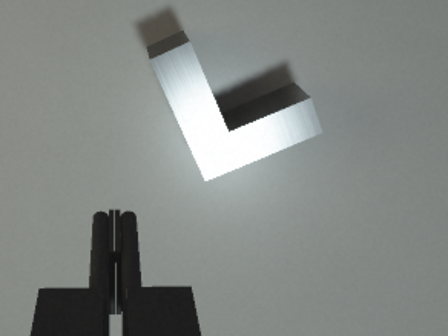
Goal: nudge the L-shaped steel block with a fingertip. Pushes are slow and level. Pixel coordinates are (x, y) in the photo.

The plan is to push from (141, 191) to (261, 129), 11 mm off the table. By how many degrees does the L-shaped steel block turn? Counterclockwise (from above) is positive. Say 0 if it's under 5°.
47
